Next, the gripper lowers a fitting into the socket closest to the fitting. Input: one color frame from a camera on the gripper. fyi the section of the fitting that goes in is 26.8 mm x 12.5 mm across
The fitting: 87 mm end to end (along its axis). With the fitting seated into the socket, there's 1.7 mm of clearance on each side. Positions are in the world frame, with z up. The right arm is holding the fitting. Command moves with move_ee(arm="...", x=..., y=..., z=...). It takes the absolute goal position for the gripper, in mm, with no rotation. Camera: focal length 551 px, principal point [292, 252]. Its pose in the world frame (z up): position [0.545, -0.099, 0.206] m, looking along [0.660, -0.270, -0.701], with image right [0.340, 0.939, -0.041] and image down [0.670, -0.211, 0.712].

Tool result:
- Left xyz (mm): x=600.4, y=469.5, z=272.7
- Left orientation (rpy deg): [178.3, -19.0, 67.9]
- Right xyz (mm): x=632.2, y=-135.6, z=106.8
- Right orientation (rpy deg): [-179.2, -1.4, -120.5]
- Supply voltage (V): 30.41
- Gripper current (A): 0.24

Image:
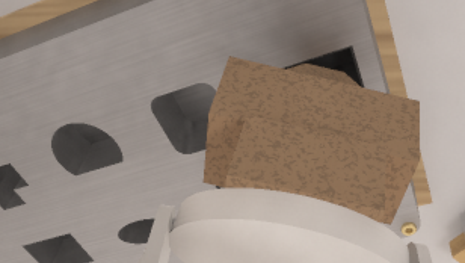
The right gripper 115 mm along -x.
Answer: move_ee(arm="right", x=517.2, y=-135.6, z=106.8)
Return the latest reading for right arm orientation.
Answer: [-179.2, -1.4, -120.5]
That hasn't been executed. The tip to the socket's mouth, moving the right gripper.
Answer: move_ee(arm="right", x=635.0, y=-139.6, z=104.6)
